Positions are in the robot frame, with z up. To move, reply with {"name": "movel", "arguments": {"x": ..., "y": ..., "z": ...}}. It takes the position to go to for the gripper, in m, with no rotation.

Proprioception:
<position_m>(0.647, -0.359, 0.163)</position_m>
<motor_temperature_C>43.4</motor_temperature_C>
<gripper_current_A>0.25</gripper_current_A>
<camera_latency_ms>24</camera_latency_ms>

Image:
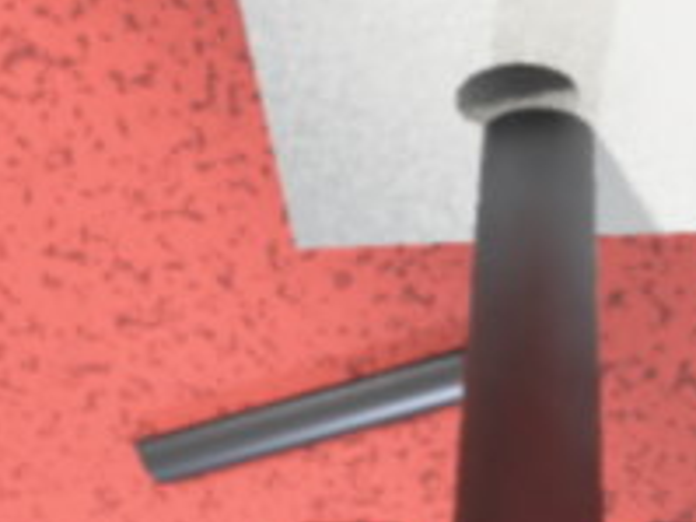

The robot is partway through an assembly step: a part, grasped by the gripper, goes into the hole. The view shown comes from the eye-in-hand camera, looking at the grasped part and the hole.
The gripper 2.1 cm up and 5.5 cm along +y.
{"name": "movel", "arguments": {"x": 0.647, "y": -0.304, "z": 0.184}}

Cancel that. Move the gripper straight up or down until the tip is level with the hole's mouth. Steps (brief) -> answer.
Now at (0.647, -0.359, 0.163)
Move by (0.000, 0.000, -0.001)
x: 0.647 + 0.000 = 0.647
y: -0.359 + 0.000 = -0.359
z: 0.163 - 0.001 = 0.162
Answer: {"name": "movel", "arguments": {"x": 0.647, "y": -0.359, "z": 0.162}}
